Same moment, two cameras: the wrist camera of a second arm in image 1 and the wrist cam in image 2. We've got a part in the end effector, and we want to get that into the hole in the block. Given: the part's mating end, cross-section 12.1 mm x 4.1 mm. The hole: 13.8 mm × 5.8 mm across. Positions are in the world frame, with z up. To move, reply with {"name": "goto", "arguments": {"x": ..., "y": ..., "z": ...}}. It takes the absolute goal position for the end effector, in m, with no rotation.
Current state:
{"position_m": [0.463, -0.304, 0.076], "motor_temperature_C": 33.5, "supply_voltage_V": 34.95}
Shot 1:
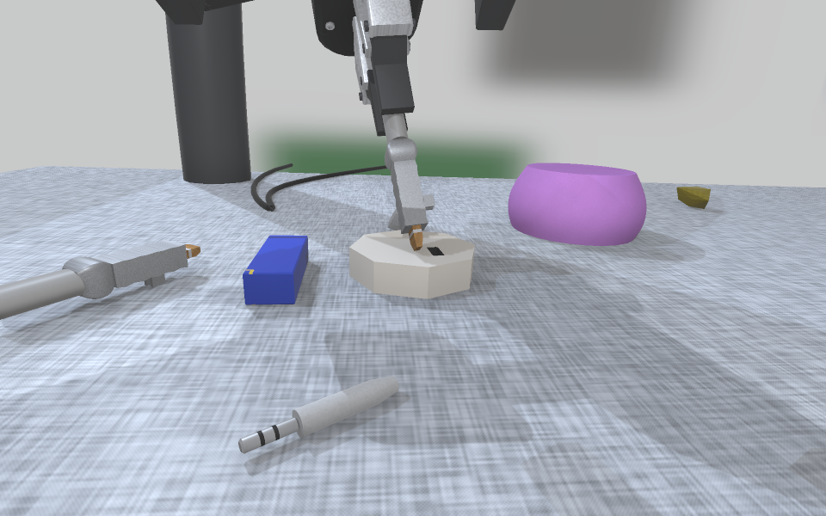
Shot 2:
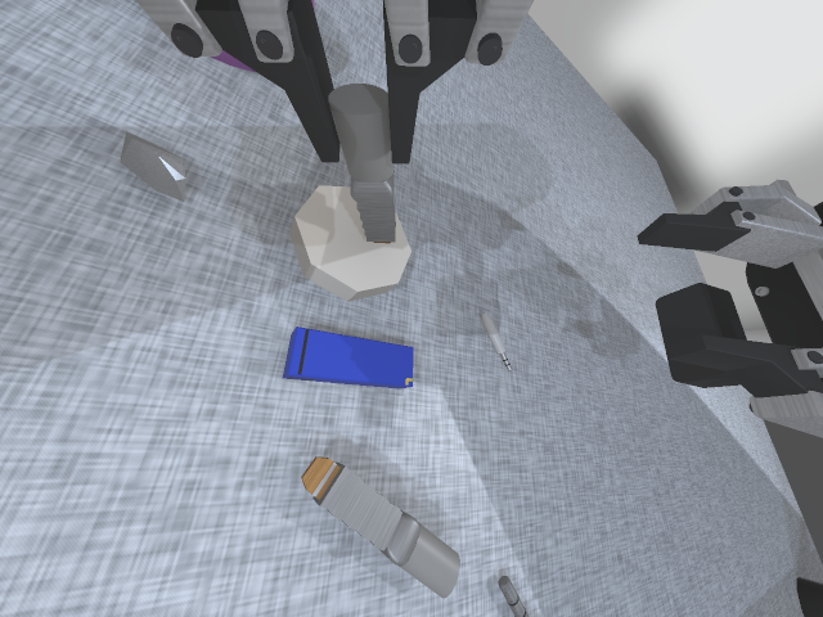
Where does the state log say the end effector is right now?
[0.463, -0.304, 0.076]
